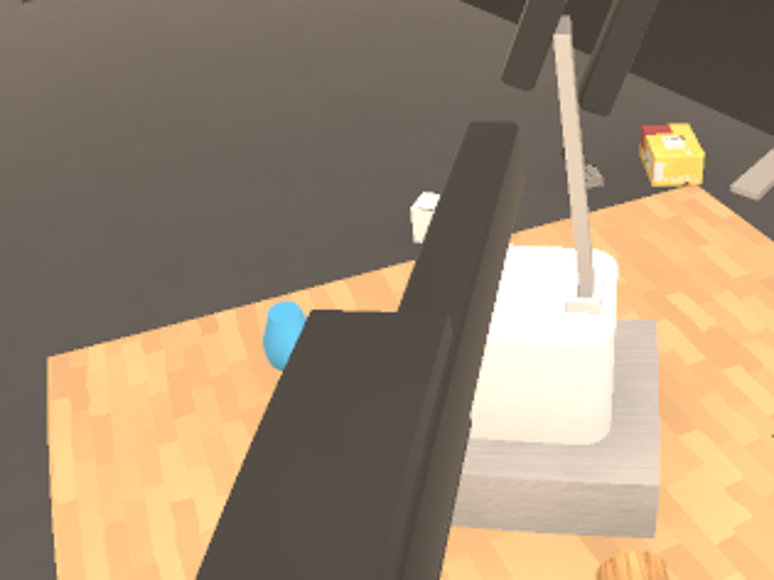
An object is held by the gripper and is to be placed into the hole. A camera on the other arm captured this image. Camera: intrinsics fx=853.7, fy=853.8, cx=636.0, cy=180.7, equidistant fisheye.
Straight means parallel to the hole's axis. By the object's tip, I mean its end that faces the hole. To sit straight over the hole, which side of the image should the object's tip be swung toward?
Left
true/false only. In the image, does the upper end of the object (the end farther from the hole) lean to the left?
true
